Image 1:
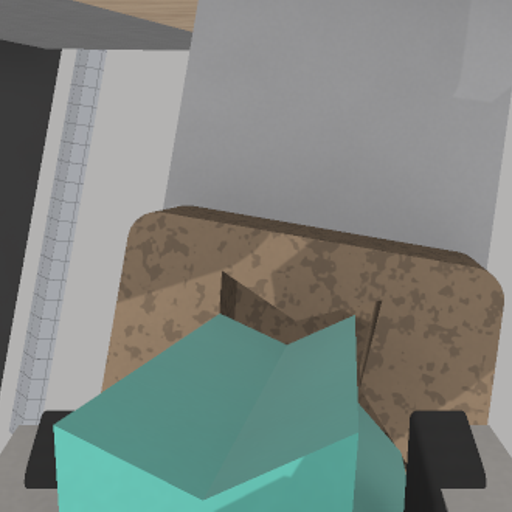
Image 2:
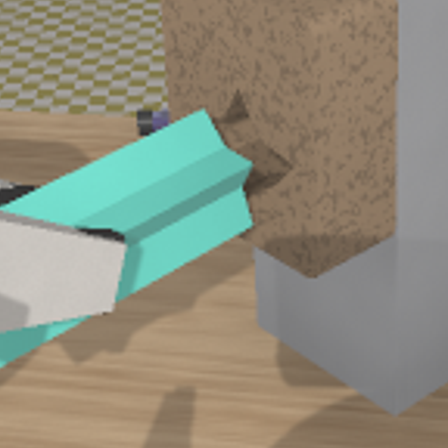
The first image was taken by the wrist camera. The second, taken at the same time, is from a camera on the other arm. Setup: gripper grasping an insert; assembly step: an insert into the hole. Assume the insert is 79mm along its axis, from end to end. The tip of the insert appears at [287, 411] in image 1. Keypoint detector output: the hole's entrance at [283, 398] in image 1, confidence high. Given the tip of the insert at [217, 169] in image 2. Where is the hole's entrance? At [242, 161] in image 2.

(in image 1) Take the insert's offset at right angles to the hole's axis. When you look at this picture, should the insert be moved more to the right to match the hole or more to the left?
left

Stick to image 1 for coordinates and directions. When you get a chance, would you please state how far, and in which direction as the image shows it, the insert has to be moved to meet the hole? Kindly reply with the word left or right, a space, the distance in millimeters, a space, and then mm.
left 1 mm

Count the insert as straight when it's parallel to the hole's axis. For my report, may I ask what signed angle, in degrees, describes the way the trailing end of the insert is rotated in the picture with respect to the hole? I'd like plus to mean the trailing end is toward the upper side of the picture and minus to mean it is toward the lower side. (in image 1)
+3°

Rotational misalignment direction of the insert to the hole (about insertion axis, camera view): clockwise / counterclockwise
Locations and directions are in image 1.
counterclockwise
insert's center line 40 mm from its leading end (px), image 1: [261, 487]
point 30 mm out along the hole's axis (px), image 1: [263, 458]
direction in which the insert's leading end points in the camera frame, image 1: [0.11, 0.16, 0.98]
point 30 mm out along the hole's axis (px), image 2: [144, 205]
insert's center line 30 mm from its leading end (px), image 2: [118, 220]
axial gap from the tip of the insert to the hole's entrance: 7 mm
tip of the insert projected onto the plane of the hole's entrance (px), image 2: [239, 159]
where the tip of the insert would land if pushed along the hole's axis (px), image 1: [291, 400]

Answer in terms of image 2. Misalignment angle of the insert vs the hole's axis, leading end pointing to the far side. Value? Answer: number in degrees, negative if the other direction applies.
-2
